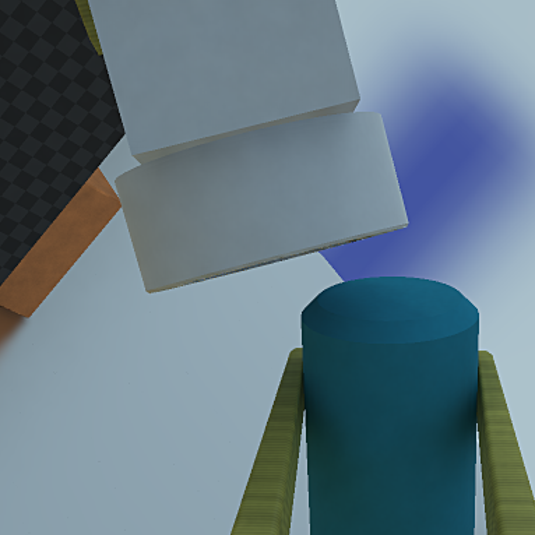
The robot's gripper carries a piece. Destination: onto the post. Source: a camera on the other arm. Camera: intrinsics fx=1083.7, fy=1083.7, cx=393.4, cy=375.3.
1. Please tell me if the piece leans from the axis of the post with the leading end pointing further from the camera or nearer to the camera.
Nearer
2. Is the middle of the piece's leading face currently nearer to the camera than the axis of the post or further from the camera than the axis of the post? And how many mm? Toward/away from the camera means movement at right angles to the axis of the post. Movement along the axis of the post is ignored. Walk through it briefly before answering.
Leading end at (279, 260), post at (389, 297)
Gap along the axis ≈ 6.9 mm
Pushed straight on, it lands at (282, 319)
Its miss has a component of 19.1 px nearer to the camera
Scale that way ≈ 2.7 px/mm
Offset = 19.1 / 2.7 = 7.1 mm
=> Nearer, 7.1 mm
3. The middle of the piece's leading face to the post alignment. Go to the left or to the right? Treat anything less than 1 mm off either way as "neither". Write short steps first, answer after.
Leading end at (279, 260), post at (389, 297)
Gap along the axis ≈ 6.9 mm
Pushed straight on, it lands at (282, 319)
Its miss has a component of 108.2 px to the left
Scale that way ≈ 8.64 px/mm
Offset = 108.2 / 8.64 = 12.5 mm
=> Right
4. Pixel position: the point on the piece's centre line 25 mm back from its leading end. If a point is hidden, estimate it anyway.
(218, 33)
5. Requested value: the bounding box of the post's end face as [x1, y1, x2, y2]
[317, 276, 462, 320]
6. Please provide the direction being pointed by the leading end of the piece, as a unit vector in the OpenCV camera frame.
[0.25, 0.96, 0.12]
